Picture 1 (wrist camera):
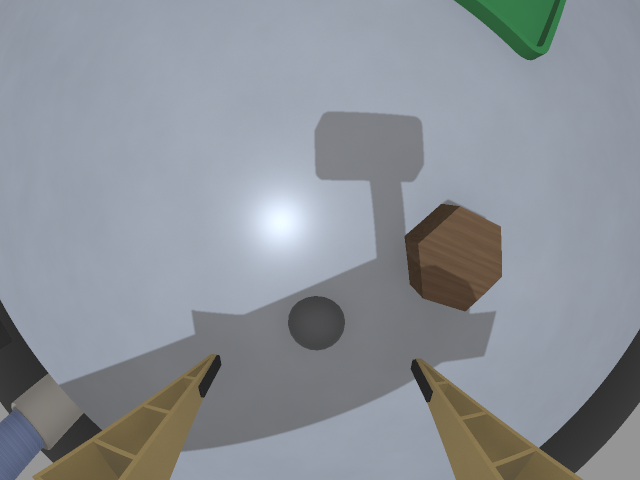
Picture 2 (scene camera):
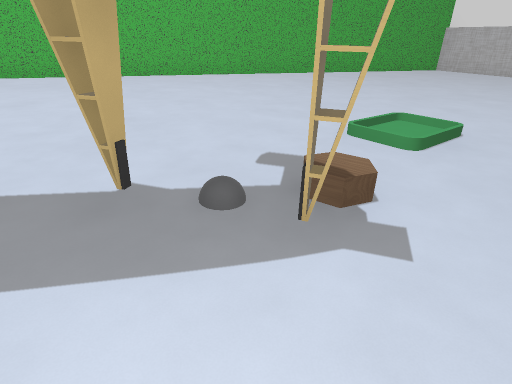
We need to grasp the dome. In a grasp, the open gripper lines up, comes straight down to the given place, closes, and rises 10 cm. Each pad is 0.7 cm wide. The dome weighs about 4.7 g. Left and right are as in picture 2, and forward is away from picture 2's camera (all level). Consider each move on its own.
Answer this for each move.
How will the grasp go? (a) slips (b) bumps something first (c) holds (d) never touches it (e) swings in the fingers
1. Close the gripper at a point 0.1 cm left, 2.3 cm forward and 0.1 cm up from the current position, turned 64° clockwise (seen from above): a
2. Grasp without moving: d
